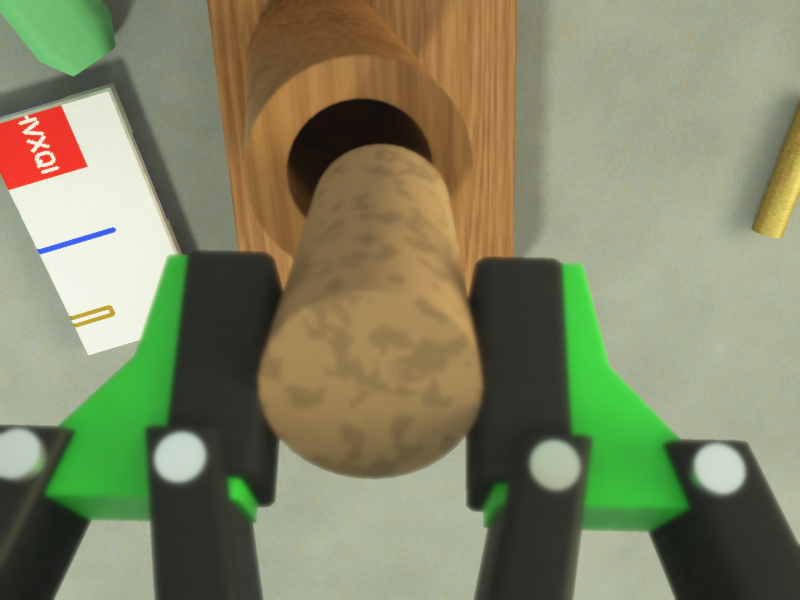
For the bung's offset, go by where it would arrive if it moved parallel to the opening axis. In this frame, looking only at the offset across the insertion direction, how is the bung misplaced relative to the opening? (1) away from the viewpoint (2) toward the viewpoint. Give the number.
1
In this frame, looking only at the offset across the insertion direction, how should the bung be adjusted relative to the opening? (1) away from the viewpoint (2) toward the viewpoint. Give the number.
2
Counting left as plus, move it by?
0.8 mm
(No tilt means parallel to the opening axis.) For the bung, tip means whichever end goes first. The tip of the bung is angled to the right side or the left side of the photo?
It is angled to the right side.
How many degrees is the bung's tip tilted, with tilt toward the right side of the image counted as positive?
9°
